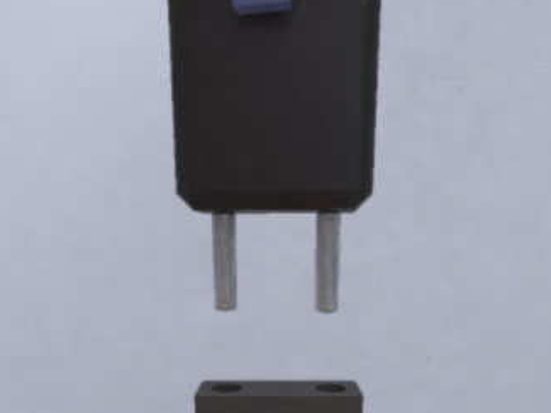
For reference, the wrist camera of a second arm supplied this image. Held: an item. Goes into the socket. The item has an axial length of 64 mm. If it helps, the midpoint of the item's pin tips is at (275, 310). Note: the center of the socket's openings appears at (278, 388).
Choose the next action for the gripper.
Turn the item 8 degrees counterclockwise, as seen from its rear end. Move the item 0.6 mm right and 6.0 mm to the near side. Then push it straight in.
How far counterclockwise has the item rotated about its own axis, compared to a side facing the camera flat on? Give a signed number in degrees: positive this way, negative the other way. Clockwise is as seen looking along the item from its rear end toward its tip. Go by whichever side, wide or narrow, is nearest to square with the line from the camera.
-8
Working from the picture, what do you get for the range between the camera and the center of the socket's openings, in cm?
9.2 cm
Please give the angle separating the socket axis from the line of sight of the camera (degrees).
74 degrees
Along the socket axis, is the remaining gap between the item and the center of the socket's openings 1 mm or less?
no
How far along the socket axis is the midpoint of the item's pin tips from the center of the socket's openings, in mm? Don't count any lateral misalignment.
13.4 mm
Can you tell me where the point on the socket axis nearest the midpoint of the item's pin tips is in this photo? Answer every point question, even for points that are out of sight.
(278, 315)
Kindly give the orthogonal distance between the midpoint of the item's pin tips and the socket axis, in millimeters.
6.1 mm
